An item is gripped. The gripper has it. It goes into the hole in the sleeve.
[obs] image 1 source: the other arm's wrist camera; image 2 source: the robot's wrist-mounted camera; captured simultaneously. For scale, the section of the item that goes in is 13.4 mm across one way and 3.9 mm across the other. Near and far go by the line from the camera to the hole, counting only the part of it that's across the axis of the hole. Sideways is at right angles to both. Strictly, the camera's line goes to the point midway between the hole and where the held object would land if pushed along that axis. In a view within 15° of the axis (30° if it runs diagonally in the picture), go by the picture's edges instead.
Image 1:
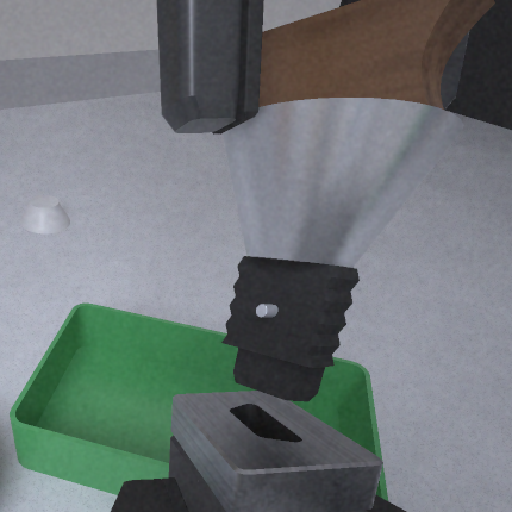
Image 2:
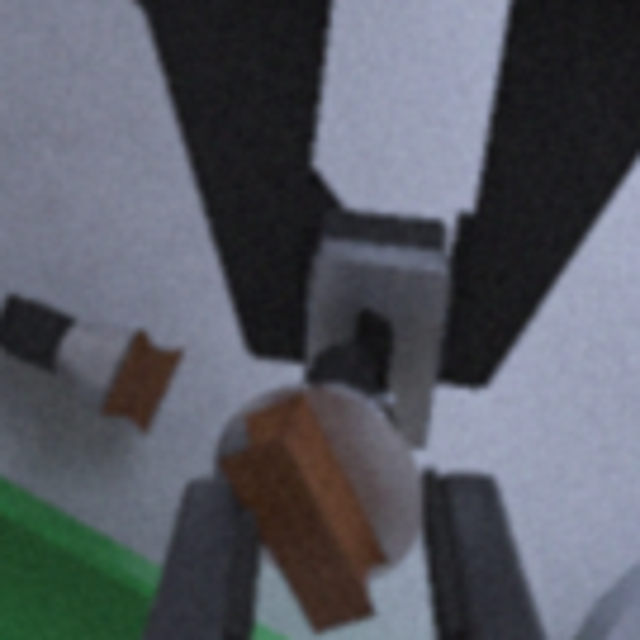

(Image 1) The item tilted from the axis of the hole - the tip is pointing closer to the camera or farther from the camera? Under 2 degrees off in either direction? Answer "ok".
Closer
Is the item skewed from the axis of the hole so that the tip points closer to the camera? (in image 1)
Yes
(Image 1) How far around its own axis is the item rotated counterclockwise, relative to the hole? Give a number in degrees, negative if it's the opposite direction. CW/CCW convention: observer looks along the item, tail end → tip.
31
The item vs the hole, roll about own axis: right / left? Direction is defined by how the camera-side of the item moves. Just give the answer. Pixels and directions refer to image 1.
Right
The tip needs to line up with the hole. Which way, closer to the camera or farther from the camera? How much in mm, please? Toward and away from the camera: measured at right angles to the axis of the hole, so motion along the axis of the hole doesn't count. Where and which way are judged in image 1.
Closer, 1.6 mm
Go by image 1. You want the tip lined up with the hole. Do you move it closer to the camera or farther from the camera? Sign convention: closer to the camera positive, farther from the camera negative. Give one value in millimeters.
1.6
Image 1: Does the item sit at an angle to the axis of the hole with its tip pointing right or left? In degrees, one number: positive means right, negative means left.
-6
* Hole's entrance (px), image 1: [259, 421]
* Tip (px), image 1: [265, 389]
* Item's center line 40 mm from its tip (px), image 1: [346, 65]
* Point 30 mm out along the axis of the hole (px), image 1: [288, 197]
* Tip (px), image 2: [362, 378]
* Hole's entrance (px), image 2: [371, 358]
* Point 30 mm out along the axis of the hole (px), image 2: [363, 457]
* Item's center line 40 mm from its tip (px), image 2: [306, 520]
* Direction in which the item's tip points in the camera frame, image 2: [0.16, -0.48, 0.86]
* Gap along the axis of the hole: 4.4 mm
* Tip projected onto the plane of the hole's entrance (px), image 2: [364, 365]
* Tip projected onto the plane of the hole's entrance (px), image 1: [262, 417]
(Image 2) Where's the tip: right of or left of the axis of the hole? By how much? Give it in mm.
Left, 1.0 mm
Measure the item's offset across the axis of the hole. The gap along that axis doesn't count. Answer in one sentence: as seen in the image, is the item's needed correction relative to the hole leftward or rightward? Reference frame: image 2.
Its needed correction is rightward.
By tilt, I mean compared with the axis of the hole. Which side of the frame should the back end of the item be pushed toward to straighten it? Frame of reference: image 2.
Right
